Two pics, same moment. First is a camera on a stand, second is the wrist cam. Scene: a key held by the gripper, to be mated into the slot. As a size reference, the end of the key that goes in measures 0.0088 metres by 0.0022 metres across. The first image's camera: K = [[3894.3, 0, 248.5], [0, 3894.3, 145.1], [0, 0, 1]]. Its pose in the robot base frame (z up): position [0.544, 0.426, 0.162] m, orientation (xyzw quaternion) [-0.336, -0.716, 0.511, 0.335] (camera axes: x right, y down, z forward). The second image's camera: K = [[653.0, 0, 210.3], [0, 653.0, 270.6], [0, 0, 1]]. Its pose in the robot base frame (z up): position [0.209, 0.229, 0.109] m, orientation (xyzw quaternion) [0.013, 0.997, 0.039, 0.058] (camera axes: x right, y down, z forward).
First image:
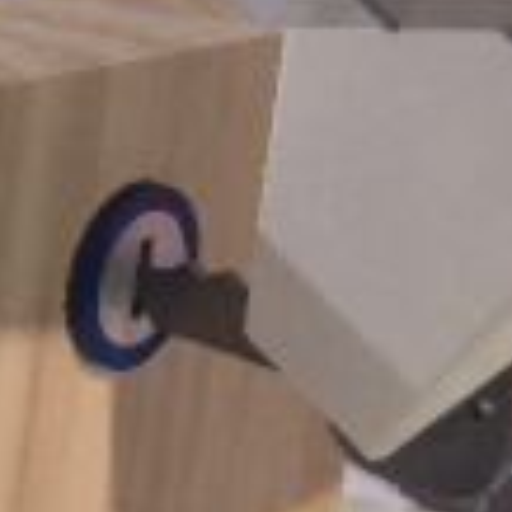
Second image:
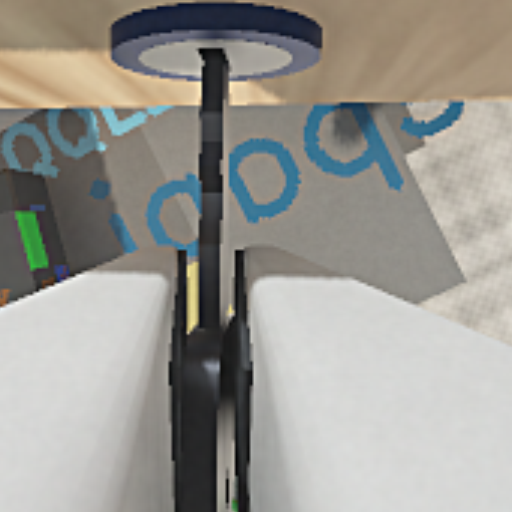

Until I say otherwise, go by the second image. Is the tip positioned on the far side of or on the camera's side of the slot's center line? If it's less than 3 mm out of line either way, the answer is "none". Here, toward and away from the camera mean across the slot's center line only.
none
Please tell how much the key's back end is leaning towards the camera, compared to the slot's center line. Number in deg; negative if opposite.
0
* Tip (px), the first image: [143, 278]
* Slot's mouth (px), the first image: [141, 278]
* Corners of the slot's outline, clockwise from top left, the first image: [140, 239], [154, 235], [143, 317], [129, 321]
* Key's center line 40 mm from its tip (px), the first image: [460, 389]
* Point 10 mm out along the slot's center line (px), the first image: [218, 304]
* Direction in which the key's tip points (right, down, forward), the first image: [-0.80, -0.26, 0.54]
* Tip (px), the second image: [215, 61]
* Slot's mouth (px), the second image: [215, 59]
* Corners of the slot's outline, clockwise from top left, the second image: [196, 48], [223, 47], [231, 70], [208, 70]
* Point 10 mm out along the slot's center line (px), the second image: [215, 164]
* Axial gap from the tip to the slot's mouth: 0.2 mm
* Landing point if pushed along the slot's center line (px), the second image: [215, 59]
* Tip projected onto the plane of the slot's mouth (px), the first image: [141, 278]
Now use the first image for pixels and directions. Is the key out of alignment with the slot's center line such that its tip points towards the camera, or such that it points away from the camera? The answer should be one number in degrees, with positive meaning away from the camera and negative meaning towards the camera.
0
